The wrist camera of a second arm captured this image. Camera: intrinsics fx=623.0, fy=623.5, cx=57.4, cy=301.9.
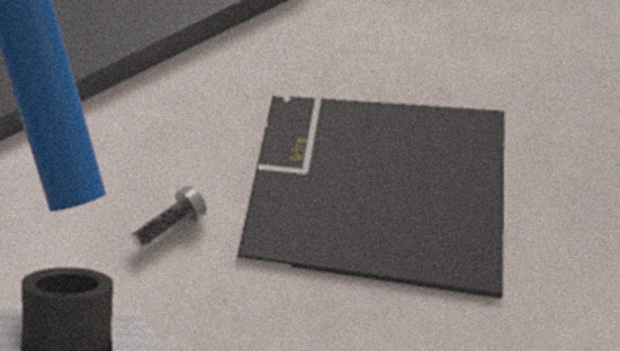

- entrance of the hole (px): (67, 281)
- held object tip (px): (77, 202)
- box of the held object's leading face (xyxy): [49, 192, 106, 211]
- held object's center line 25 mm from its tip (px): (27, 30)
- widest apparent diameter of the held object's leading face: 59 px
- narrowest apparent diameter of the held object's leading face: 8 px
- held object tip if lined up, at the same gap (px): (67, 192)
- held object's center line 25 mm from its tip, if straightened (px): (80, 20)
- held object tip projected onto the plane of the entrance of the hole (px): (76, 297)

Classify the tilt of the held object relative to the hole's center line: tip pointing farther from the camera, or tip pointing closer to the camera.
closer

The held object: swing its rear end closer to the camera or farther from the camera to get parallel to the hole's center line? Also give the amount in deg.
closer, 5°

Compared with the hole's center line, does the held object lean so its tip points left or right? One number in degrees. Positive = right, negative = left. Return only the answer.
17

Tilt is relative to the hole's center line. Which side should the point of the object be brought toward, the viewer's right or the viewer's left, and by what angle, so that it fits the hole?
The viewer's left, 17°

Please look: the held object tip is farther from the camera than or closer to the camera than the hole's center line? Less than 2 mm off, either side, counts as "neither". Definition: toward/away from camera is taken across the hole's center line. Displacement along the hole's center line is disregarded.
closer
